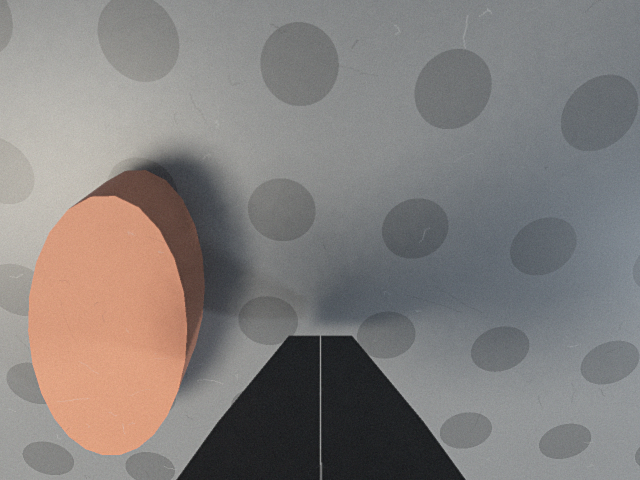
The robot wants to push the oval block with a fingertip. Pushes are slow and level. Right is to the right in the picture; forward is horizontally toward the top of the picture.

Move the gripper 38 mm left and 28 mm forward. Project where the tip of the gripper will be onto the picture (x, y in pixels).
(154, 245)

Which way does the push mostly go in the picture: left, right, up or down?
left

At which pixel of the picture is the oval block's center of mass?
(122, 323)

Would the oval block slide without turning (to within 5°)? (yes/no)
no
